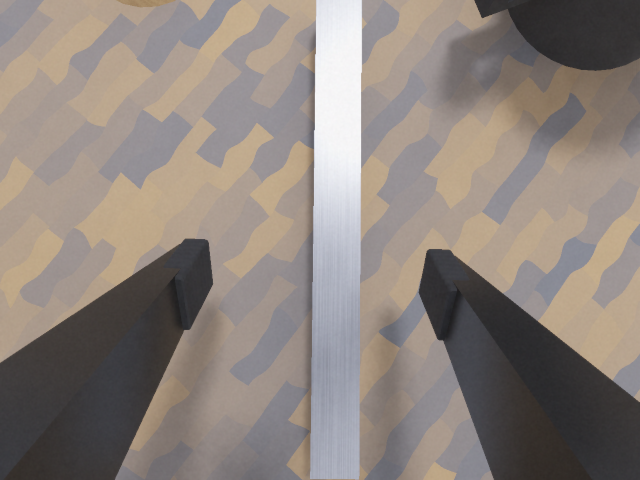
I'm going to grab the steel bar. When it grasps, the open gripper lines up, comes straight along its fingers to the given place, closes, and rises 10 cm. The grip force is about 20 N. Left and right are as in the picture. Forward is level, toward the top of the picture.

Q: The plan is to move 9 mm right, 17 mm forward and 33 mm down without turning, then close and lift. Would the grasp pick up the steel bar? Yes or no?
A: Yes

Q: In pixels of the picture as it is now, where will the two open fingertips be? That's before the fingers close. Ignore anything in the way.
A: (256, 222) and (420, 229)
